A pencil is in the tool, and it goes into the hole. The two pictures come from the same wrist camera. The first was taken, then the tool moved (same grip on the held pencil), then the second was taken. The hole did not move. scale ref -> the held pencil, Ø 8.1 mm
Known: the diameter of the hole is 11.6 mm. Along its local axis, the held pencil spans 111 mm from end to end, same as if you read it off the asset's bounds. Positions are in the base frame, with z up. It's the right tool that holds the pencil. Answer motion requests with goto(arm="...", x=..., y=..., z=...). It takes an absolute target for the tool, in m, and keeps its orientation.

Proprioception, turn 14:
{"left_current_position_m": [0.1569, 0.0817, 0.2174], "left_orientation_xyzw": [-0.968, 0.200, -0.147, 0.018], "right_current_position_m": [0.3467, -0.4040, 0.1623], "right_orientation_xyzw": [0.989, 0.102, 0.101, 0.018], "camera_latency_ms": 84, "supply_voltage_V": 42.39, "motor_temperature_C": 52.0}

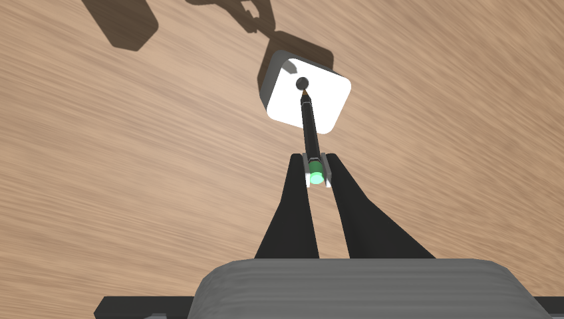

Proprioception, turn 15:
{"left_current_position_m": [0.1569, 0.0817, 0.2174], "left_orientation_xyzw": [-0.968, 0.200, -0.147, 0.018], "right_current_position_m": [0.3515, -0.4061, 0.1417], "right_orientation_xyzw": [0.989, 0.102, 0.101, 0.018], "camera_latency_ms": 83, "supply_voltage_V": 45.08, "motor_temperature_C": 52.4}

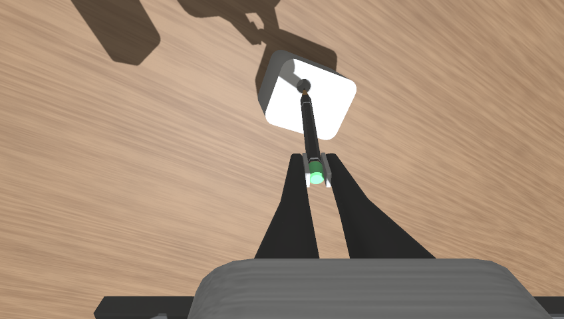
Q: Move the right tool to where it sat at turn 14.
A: goto(arm="right", x=0.3467, y=-0.4040, z=0.1623)
